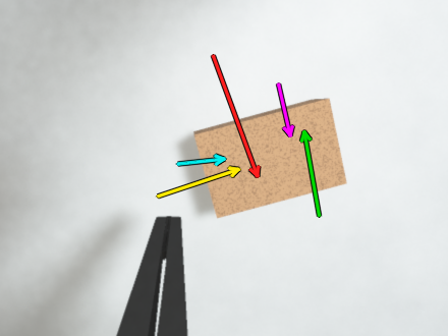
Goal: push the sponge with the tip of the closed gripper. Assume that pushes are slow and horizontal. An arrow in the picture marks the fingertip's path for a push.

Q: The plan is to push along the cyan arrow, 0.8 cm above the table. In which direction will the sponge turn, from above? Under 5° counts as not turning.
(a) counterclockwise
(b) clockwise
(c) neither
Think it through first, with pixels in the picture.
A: The push goes from [178, 163] to [224, 159].
In the picture, it goes mostly right.
The center of mass is at [266, 156].
The push's line passes through the center of mass.
Pushing right, through the center of mass, slides it with almost no turn.
Answer: c
